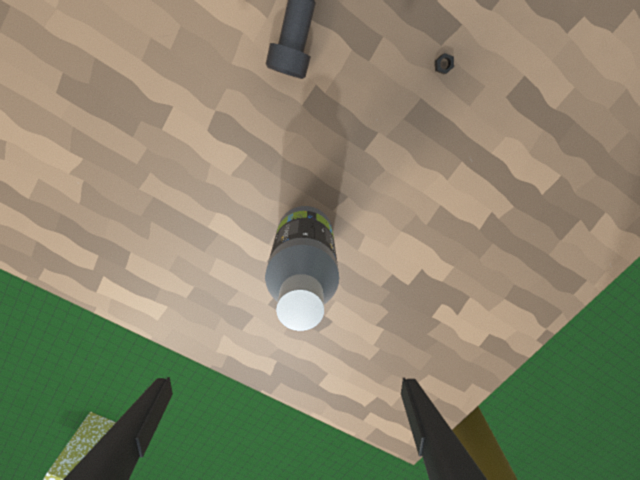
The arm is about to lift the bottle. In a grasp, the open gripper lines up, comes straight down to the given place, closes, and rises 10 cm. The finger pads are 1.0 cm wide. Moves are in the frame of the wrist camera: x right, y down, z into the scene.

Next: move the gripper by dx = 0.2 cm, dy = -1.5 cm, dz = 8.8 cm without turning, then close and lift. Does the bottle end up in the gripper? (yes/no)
no
